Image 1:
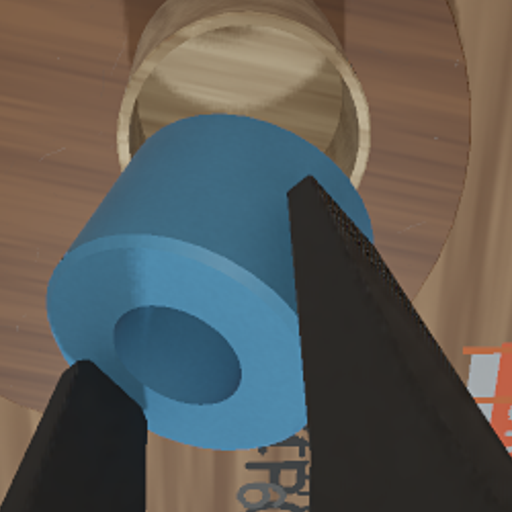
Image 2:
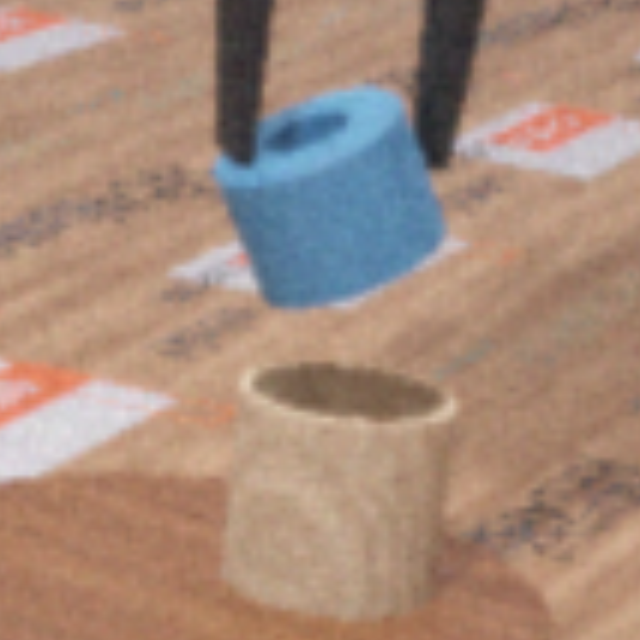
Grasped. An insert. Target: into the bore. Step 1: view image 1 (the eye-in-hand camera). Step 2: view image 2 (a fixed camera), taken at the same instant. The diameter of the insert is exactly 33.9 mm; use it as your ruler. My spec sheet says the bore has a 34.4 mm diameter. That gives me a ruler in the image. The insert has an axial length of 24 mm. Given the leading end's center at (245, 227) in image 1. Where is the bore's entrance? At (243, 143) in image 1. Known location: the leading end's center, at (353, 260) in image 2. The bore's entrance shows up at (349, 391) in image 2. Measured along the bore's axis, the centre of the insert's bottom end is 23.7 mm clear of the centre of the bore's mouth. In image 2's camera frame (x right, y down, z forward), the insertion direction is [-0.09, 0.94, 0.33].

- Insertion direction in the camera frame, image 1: [0.00, -0.48, 0.88]

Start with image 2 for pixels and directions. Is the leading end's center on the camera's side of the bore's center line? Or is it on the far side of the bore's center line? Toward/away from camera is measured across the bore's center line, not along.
Camera's side

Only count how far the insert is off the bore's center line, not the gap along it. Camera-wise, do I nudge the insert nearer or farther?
farther

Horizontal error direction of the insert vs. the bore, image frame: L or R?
L
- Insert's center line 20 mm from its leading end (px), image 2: (313, 154)
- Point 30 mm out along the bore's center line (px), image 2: (367, 221)
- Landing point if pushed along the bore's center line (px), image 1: (240, 165)

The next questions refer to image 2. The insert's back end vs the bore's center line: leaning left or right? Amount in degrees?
Left, 25 degrees
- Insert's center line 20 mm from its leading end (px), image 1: (189, 332)
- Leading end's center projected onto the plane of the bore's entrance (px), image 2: (338, 395)
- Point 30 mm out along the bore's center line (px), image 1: (251, 220)

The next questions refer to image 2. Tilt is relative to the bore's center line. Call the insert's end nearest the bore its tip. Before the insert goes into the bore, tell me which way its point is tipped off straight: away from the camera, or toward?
Away

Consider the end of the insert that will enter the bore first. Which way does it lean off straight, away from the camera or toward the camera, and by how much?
Away from the camera, 9°

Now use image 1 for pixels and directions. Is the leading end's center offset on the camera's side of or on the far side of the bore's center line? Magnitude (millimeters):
Far side, 3.5 mm

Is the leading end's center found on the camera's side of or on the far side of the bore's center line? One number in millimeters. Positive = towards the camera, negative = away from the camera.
-3.5

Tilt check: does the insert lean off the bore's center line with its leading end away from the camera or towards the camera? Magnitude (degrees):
Towards, 15 degrees

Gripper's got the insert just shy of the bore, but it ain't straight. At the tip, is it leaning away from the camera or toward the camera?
Toward

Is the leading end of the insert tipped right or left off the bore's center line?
Right
